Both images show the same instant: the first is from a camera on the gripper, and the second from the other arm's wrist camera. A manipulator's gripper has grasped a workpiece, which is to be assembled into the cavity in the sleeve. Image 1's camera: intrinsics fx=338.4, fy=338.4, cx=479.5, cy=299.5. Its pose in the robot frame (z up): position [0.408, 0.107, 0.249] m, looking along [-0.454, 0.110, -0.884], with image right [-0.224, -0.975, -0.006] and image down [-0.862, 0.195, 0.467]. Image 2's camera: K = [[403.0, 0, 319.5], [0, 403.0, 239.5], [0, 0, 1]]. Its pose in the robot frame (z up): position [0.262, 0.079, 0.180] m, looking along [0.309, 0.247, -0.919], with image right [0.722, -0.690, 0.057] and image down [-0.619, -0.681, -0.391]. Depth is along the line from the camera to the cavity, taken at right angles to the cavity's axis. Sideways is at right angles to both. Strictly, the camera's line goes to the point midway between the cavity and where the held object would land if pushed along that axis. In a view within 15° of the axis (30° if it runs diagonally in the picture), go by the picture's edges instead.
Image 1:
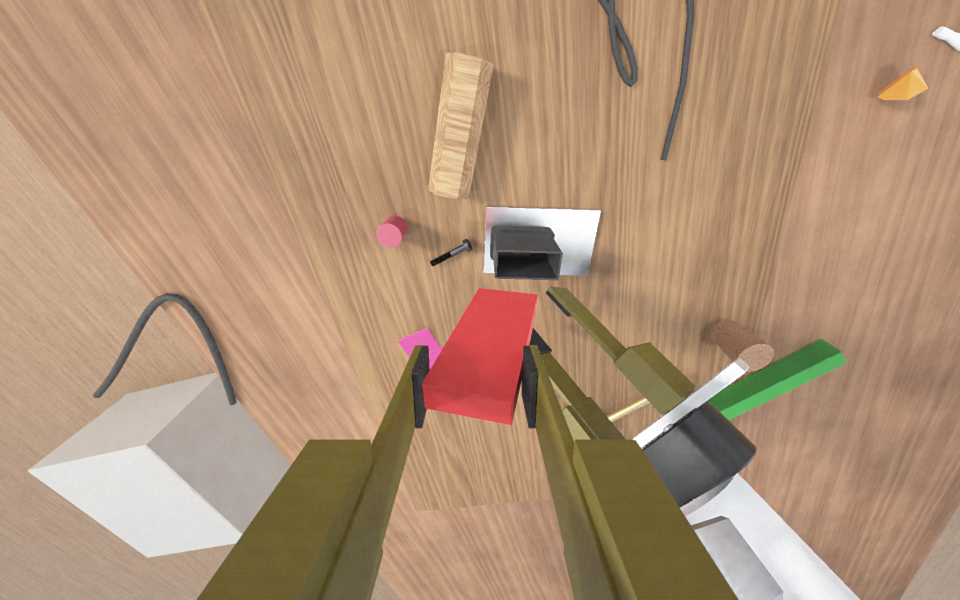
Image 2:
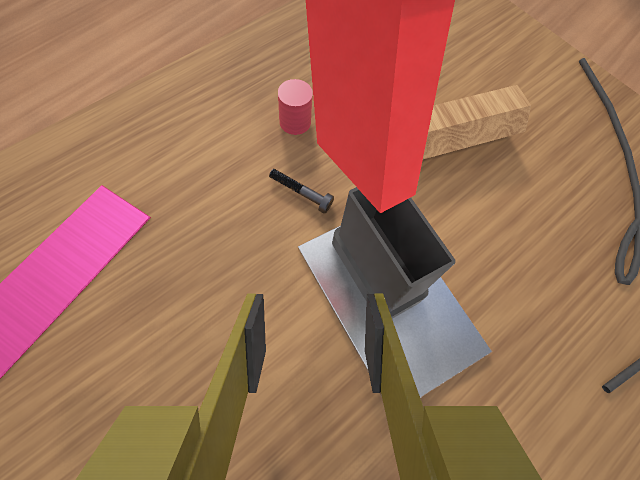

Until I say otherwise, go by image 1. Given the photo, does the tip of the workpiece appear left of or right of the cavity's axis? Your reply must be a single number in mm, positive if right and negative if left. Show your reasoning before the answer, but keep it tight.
Tip at [507, 299], cavity at [528, 265]
Gap along the axis ≈ 24.2 mm
Pushed straight in, it lands at [504, 281]
Its miss has a component of 26.2 px left
Scale that way ≈ 1.65 px/mm
Offset = 26.2 / 1.65 = 15.9 mm
Answer: -15.9
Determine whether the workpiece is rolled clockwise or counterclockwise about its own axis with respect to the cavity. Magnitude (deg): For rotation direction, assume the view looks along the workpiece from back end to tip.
counterclockwise, 2°
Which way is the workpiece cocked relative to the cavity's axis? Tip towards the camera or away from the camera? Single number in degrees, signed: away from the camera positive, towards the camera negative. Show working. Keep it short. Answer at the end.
Tip at [507, 299]
50 mm back along its center line: [487, 351]
If it were straight, that would be at [515, 354]
The difference has a component of 6.6 px towards the camera
At about 1.91 px/mm, that's 6.6 / 1.91 = 3.5 mm
Its back end leans asin(3.5 / 50) = 4° that way, so its tip points away from the camera
Answer: 4
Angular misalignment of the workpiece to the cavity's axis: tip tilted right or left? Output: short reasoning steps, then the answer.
Tip at [507, 299]
50 mm back along its center line: [487, 351]
If it were straight, that would be at [515, 354]
The difference has a component of 26.6 px left
At about 2.33 px/mm, that's 26.6 / 2.33 = 11.4 mm
Its back end leans asin(11.4 / 50) = 13° that way, so its tip points right
Answer: right
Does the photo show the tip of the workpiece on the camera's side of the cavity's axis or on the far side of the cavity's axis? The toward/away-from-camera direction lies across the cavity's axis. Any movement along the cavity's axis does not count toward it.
far side
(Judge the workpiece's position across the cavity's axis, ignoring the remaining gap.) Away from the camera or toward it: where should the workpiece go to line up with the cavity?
Toward it
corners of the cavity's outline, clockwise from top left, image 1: [498, 251], [560, 253], [557, 278], [496, 276]
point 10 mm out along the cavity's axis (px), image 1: [530, 271]
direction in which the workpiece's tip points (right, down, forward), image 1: [0.24, -0.44, 0.86]
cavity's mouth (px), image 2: [400, 225]
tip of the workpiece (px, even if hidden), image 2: [363, 169]
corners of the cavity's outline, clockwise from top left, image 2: [352, 192], [390, 174], [452, 261], [411, 283]
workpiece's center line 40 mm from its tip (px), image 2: [369, 29]
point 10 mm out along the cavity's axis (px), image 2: [408, 212]
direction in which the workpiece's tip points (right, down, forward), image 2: [0.06, 0.58, 0.82]
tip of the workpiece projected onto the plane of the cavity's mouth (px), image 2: [352, 208]
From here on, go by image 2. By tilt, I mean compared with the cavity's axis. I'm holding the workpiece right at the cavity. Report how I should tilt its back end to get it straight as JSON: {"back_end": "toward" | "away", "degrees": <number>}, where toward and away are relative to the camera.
{"back_end": "toward", "degrees": 9}
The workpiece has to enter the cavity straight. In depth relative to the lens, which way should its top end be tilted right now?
Toward the lens
